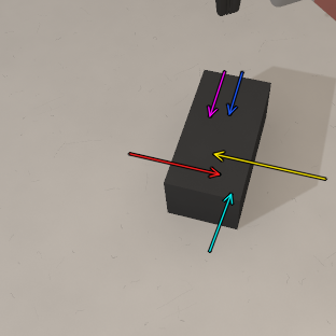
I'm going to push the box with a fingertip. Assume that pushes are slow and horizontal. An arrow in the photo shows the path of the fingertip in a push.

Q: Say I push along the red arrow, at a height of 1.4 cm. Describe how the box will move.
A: It slides, and turns counterclockwise by about 35° (seen from above).
